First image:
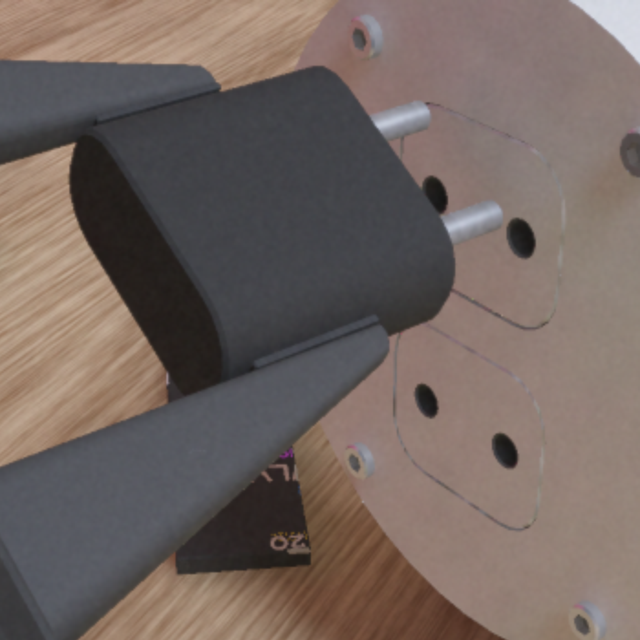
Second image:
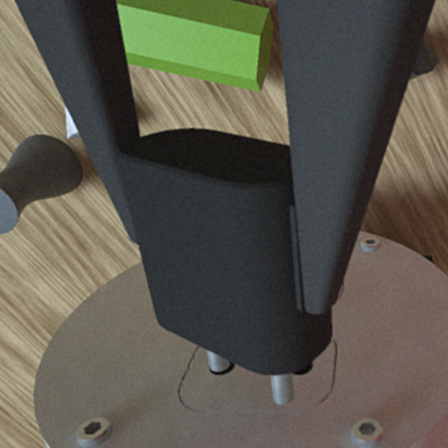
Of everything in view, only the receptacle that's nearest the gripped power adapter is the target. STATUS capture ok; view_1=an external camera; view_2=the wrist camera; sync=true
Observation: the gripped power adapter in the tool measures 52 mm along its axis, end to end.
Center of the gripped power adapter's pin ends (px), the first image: (458, 163)
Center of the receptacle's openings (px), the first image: (476, 216)
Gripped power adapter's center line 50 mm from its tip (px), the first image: (157, 264)
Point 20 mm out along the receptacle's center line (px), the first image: (371, 251)
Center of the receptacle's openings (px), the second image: (261, 366)
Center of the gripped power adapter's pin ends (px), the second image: (250, 382)
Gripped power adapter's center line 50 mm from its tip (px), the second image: (219, 164)
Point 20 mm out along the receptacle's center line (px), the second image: (249, 298)
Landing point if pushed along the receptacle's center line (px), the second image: (253, 395)
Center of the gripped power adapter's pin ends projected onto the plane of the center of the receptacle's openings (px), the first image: (480, 157)
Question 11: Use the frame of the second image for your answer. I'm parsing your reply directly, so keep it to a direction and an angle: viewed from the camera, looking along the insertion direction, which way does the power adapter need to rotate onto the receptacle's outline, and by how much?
counterclockwise 30.8°
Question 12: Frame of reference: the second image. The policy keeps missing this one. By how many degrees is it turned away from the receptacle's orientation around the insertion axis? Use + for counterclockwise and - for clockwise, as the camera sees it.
-30.8°
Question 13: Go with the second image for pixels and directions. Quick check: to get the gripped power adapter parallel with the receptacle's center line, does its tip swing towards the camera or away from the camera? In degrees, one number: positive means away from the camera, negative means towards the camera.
1.4
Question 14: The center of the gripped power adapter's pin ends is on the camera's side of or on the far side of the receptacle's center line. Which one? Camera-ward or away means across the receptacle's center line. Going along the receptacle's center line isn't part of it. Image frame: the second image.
Camera's side
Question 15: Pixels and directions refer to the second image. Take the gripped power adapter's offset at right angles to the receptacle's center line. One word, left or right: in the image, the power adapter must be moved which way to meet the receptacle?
right
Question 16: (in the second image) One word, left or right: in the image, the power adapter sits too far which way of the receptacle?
left
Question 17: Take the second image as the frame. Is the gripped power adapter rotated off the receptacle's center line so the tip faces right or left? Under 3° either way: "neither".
neither
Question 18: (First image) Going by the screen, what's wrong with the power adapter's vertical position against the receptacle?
It's high
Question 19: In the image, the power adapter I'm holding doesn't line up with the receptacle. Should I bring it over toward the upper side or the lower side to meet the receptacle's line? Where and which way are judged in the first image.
lower
